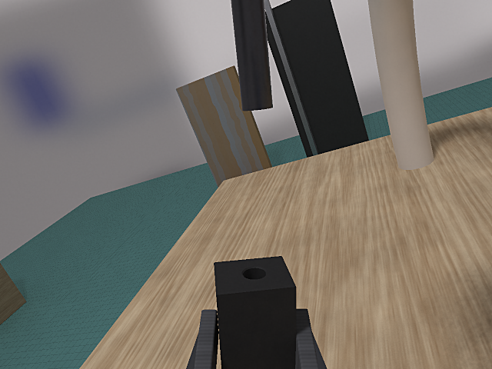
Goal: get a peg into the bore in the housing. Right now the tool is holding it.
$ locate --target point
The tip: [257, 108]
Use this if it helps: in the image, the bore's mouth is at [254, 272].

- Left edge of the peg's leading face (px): [242, 110]
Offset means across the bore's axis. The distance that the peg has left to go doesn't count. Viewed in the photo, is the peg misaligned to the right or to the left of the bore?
Right
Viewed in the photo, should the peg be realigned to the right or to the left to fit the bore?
Left
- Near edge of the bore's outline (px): [254, 278]
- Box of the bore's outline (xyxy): [243, 266, 266, 278]
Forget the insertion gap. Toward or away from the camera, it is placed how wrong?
Too much toward the camera
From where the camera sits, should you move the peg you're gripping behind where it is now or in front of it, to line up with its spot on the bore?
Behind
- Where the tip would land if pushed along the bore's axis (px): [263, 305]
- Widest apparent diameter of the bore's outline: 23 px
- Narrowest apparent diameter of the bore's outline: 12 px
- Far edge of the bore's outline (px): [254, 266]
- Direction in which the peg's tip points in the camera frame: [0.10, 0.96, 0.27]
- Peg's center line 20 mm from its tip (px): [248, 14]
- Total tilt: 4°
